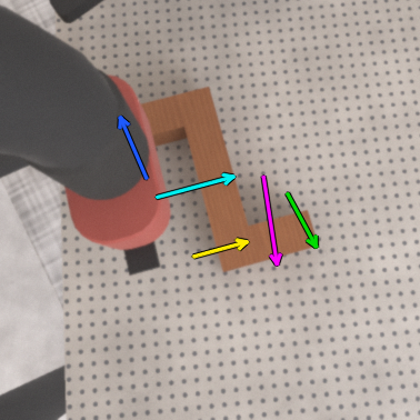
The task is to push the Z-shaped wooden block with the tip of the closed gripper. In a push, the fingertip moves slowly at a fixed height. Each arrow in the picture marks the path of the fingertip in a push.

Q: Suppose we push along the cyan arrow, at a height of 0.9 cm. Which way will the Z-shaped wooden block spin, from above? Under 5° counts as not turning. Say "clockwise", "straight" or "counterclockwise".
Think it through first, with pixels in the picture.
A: The push goes from [157, 197] to [233, 176].
In the picture, it goes mostly right.
The center of mass is at [216, 179].
The push's line passes through the center of mass.
Pushing right, through the center of mass, slides it with almost no turn.
Answer: straight
